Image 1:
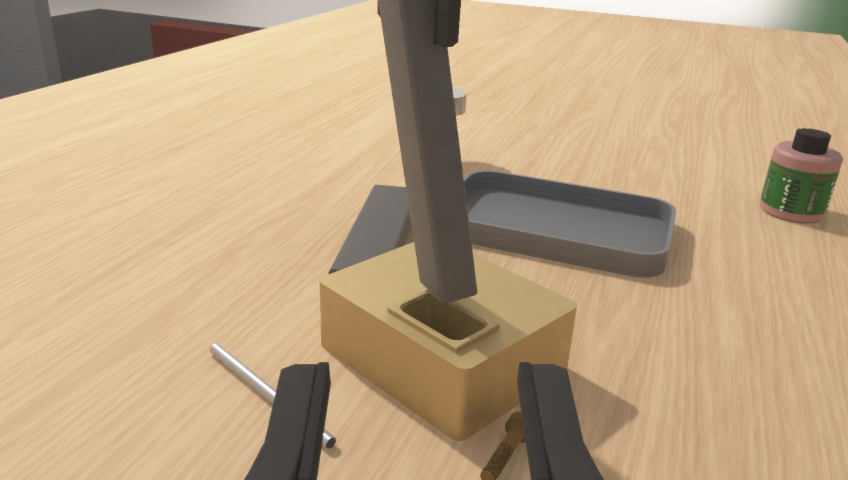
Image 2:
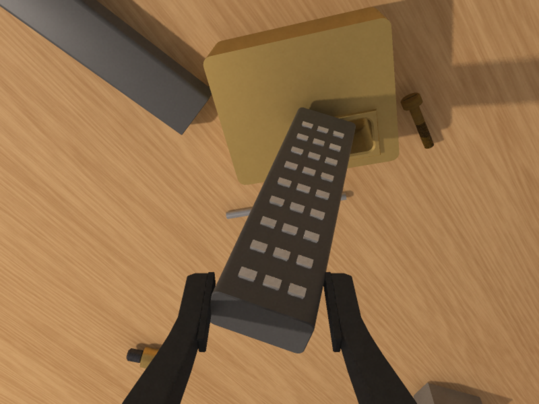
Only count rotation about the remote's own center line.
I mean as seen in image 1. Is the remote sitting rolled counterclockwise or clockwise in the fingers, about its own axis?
clockwise

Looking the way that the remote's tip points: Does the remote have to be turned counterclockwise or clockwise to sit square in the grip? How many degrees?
counterclockwise, 11°

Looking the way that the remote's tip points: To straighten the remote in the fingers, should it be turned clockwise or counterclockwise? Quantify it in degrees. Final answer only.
counterclockwise, 11°
